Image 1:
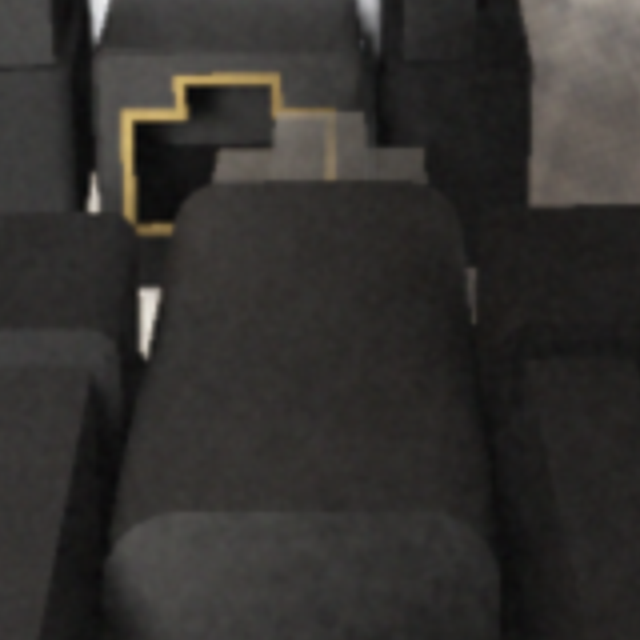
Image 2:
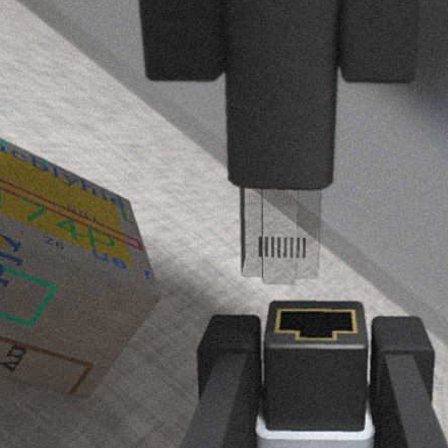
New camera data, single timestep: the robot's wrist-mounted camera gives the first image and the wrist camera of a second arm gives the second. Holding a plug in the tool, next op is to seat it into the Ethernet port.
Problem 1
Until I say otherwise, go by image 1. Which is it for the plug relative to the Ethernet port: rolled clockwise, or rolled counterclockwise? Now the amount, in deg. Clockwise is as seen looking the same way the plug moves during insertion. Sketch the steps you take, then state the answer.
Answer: Across its tip, its midline runs from (220, 203) to (423, 202)
Matched to the Ethernet port, that would run from (220, 203) to (423, 202)
So it's rolled about 0°
Answer: 0°

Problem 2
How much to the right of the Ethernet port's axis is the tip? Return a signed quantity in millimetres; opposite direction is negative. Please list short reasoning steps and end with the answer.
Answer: Tip at (321, 202), Ethernet port at (229, 171)
Gap along the axis ≈ 9.9 mm
Pushed straight in, it lands at (320, 145)
Its miss has a component of 89.7 px right
Scale that way ≈ 16.38 px/mm
Offset = 89.7 / 16.38 = 5.5 mm
Answer: +5.5

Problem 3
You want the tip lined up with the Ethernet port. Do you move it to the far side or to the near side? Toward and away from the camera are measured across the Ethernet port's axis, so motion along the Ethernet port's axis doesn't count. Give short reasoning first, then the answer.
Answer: Image 1: tip at (321, 202), Ethernet port at (229, 171)
Image 2: tip at (280, 269), Ethernet port at (316, 321)
Let g be the gap along the axis, d the offset away from image 1's camera, and s the offset to the right in image 1
s ≈ 5.5 mm
In image 1 it looks 1.4 mm out along the axis: 0.34 g + 0.94 d - 0.05 s = 1.4
In image 2 it looks 7.9 mm out along the axis: 0.88 g + 0.48 d + 0.02 s = 7.9
Solving: g = 9.8 mm, d = -1.8 mm
Answer: Far side

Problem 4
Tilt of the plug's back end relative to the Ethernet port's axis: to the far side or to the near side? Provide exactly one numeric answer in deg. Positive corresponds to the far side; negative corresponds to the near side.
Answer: -2

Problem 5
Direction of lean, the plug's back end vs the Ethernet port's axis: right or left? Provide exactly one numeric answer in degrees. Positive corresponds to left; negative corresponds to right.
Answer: +1

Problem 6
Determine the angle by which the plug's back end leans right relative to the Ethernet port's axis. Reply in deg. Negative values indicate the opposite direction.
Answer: -1
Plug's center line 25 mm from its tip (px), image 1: (314, 370)
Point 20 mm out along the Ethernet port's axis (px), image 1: (221, 297)
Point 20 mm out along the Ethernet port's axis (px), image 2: (317, 204)
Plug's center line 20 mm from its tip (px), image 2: (282, 142)
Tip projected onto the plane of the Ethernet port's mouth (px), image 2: (281, 325)

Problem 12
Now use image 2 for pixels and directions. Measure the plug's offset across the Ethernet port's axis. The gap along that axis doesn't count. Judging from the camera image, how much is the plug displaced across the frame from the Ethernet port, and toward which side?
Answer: 5.6 mm toward the left
